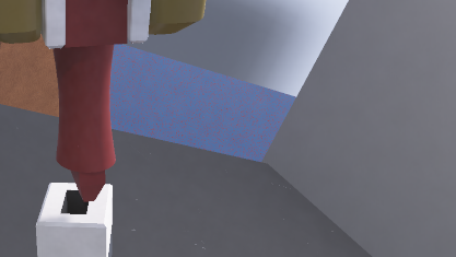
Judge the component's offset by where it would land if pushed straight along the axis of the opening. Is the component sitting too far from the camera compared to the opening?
No

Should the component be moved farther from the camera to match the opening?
Yes

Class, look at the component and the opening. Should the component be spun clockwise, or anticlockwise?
clockwise

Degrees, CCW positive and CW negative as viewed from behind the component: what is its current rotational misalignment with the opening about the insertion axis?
17°

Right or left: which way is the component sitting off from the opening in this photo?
right

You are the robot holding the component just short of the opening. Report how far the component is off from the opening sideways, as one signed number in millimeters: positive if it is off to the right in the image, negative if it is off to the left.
+1.3 mm
